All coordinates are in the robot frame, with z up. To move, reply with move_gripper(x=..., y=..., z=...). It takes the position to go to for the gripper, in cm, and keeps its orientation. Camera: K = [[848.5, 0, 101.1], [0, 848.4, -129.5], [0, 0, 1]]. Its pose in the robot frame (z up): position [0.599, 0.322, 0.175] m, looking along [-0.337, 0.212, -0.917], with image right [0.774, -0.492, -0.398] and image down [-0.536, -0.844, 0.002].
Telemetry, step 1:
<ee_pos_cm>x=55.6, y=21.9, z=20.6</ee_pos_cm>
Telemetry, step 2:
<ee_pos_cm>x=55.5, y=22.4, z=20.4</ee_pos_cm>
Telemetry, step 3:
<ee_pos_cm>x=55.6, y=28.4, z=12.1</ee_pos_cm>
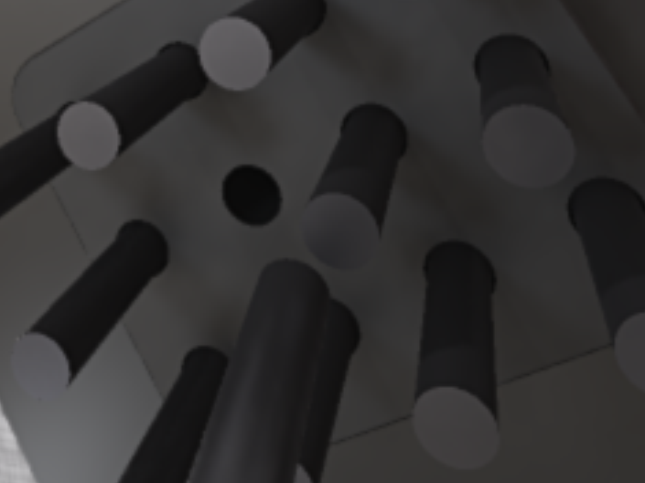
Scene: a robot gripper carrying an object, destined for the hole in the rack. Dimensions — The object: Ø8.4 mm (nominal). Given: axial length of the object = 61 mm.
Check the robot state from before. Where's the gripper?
x=55.6, y=28.4, z=12.1
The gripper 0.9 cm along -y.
move_gripper(x=55.6, y=27.5, z=12.1)
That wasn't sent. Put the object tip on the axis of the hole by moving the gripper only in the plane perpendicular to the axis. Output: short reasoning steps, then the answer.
Now at x=55.6, y=28.4, z=12.1
Move by x=-1.2, y=0.5, z=0.0
x: 55.6 - 1.2 = 54.4
y: 28.4 + 0.5 = 28.9
z: 12.1 + 0.0 = 12.1
Answer: move_gripper(x=54.4, y=28.9, z=12.1)
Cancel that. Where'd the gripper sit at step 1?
x=55.6, y=21.9, z=20.6
